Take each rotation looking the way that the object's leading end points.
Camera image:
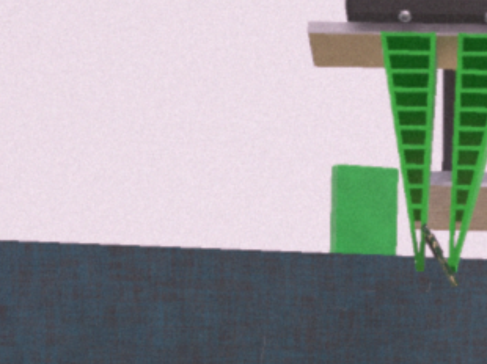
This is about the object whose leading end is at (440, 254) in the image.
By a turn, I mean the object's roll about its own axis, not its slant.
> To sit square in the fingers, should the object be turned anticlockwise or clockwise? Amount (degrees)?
30 deg anticlockwise
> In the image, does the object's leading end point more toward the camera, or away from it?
Toward
